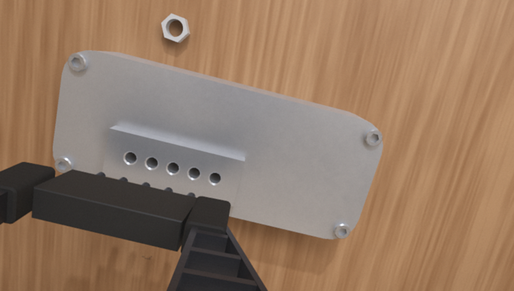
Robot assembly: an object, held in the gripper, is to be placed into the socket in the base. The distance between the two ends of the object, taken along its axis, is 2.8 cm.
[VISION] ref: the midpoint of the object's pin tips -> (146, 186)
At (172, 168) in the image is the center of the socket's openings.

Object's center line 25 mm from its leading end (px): (111, 215)
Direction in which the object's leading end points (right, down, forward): [0.08, -0.20, 0.98]
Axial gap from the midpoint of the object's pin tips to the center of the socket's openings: 11 mm
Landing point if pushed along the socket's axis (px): (154, 176)
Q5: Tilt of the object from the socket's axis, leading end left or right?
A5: Right
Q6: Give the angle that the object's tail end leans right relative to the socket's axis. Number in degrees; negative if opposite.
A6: -4.6
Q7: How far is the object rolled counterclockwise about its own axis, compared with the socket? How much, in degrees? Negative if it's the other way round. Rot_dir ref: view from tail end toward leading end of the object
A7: 2.6
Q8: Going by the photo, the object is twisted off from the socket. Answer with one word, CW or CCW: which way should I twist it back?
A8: CW
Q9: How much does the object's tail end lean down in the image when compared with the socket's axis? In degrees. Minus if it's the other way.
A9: -1.7
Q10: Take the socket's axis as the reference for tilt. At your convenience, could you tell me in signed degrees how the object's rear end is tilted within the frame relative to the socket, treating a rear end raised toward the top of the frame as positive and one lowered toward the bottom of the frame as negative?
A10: +1.7°
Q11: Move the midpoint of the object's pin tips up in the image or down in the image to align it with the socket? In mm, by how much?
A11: Up, 3 mm
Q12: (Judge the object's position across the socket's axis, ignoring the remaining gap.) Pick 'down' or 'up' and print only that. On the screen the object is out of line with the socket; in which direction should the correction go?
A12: up
